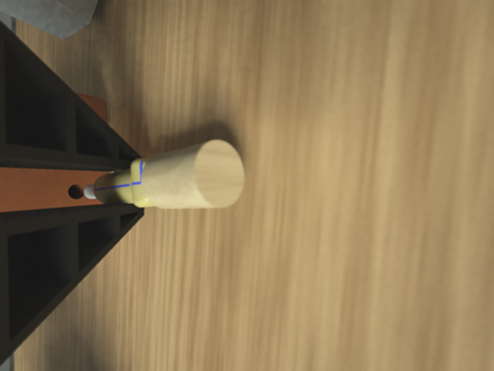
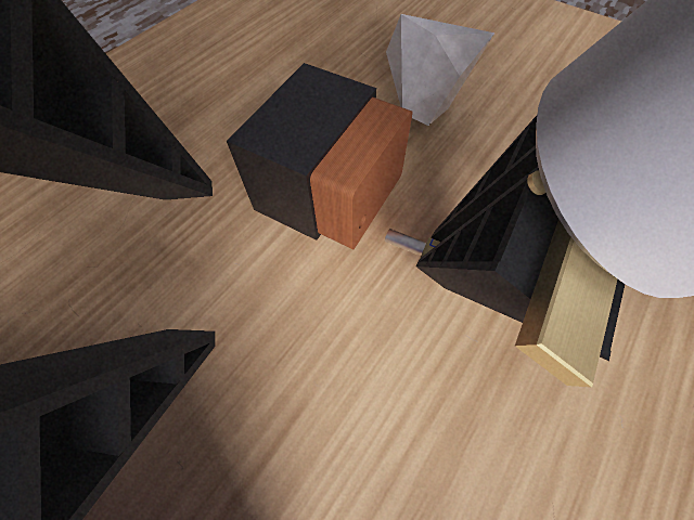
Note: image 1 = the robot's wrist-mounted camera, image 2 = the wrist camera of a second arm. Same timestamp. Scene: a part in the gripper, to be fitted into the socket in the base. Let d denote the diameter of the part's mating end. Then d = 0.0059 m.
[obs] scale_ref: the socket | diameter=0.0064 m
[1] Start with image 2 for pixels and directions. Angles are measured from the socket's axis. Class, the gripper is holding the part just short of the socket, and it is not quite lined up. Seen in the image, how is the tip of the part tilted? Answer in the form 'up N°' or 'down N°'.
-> down 3°

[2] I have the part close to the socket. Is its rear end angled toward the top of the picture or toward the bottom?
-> Top

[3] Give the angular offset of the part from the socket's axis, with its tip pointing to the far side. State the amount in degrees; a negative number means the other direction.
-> -2

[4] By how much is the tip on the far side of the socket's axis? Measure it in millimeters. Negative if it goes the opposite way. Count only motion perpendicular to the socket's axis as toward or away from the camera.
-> 1

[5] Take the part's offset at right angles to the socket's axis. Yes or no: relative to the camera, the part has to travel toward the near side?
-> Yes
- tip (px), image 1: [91, 191]
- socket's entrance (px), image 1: [76, 191]
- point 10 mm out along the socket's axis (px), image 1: [85, 191]
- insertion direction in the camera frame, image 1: [-0.75, 0.02, 0.66]
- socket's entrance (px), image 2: [362, 221]
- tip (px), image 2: [387, 235]
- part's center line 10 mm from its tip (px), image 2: [409, 244]
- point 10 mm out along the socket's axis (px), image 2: [383, 231]
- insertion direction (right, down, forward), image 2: [-0.87, -0.43, 0.24]
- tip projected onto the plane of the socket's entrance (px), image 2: [362, 223]
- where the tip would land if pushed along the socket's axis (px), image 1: [81, 191]
